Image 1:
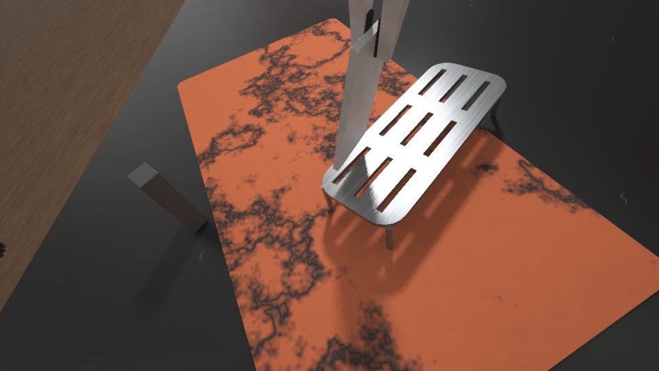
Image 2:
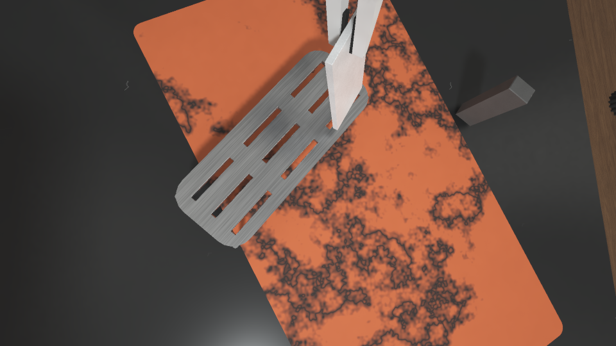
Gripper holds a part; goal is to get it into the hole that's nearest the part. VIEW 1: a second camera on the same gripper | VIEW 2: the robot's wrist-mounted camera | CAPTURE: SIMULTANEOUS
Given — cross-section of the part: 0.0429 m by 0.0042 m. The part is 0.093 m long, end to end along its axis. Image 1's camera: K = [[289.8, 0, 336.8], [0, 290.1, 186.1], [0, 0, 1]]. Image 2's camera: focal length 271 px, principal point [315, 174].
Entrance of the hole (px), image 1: [352, 164]
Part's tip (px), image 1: [349, 150]
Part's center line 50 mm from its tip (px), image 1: [360, 98]
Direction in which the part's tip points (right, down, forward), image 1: [-0.09, 0.51, 0.85]
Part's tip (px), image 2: [347, 107]
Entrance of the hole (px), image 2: [343, 110]
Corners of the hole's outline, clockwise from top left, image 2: [356, 91], [360, 95], [329, 129], [325, 125]
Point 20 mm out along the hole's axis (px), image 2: [349, 102]
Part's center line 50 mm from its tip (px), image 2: [348, 75]
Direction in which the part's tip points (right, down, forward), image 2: [0.11, 0.19, 0.98]
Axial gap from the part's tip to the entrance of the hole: 13.7 mm
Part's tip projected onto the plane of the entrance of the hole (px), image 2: [343, 113]
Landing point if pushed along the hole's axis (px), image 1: [352, 162]

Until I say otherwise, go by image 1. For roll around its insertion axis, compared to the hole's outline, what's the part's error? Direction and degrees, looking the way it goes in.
Counterclockwise 11°

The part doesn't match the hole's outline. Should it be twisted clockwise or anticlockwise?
clockwise

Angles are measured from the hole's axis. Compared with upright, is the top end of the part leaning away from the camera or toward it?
toward

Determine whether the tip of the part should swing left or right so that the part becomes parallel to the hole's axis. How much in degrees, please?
Right, 14 deg
